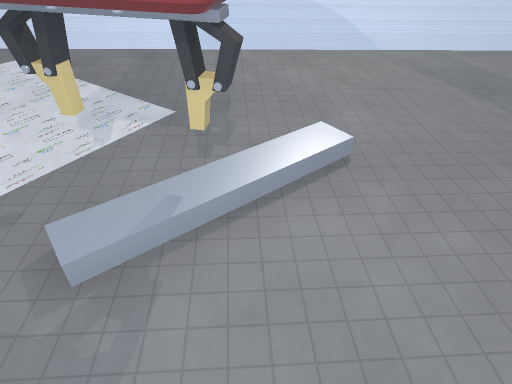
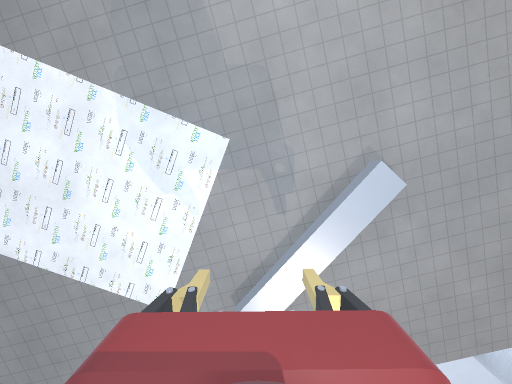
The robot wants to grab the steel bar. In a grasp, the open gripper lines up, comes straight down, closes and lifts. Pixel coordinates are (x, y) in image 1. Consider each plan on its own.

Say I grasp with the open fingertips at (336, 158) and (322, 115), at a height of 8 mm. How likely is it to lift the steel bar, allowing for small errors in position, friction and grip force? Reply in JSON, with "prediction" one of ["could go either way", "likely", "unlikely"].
{"prediction": "unlikely"}

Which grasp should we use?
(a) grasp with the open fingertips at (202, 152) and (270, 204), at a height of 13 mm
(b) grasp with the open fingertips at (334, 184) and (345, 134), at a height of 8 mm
(a)

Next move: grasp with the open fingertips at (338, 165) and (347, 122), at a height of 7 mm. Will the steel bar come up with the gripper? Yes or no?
No

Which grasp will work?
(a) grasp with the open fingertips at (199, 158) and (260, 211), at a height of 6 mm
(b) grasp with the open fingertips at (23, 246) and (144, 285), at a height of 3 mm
(a)

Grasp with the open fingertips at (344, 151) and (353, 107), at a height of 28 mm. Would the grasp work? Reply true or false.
false

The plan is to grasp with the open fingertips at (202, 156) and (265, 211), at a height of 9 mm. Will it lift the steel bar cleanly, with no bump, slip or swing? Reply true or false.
true

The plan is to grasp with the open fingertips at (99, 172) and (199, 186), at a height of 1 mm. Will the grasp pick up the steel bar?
No

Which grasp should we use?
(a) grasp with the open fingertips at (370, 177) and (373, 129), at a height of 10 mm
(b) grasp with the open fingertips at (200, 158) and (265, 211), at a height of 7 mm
(b)

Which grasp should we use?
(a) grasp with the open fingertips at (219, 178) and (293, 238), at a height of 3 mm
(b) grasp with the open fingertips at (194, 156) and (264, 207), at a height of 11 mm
(b)
